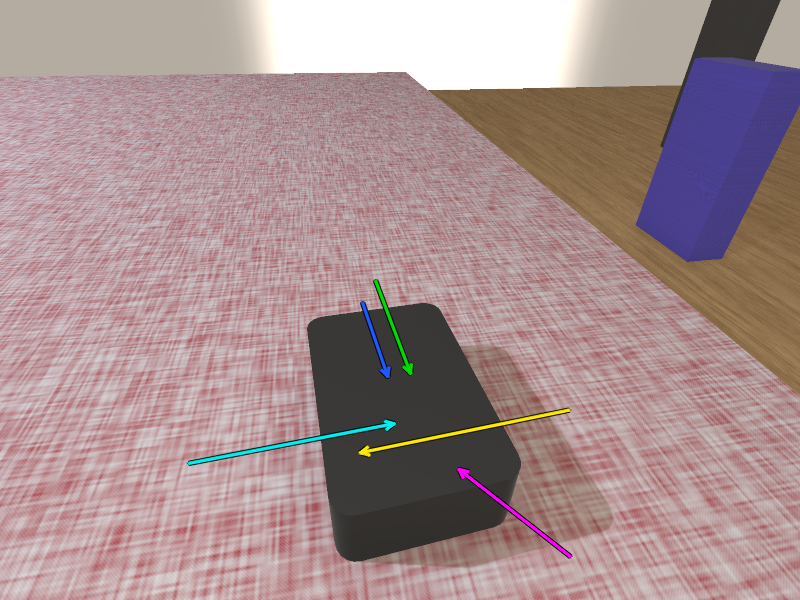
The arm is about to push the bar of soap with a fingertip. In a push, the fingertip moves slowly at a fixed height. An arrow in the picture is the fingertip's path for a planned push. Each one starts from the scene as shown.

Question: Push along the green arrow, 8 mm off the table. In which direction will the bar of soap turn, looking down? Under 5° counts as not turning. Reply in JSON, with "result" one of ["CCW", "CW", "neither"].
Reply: {"result": "CW"}

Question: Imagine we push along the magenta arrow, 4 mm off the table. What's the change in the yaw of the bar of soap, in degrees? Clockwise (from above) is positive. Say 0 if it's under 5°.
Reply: 0
